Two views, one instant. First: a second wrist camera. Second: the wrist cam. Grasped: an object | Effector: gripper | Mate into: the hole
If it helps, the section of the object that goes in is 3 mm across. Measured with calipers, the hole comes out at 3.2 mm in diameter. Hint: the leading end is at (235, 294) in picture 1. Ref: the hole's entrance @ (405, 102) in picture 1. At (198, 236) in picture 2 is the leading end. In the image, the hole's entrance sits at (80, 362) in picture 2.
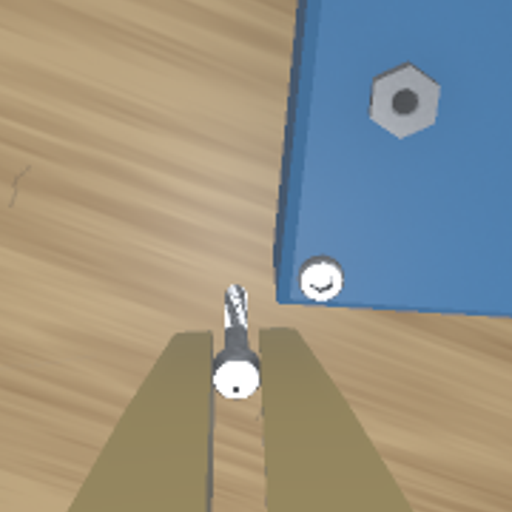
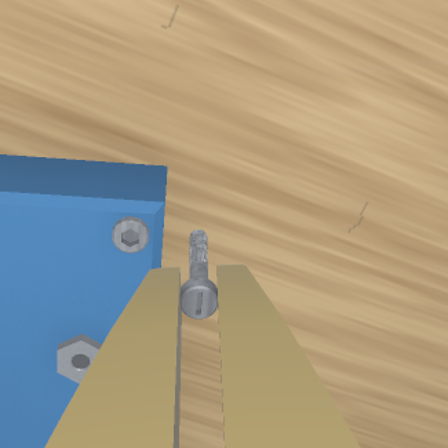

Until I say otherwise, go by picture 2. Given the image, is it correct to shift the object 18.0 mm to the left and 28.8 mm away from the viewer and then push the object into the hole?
Yes. It's already straight, so go ahead.
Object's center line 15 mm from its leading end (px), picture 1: (236, 349)
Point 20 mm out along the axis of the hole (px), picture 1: (430, 156)
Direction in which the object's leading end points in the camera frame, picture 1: [-0.07, -0.42, 0.90]
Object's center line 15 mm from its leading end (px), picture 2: (198, 280)
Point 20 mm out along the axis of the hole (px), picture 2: (66, 434)
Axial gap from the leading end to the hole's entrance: 1.5 mm
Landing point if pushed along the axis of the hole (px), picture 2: (198, 232)
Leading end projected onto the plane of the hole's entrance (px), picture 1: (235, 289)
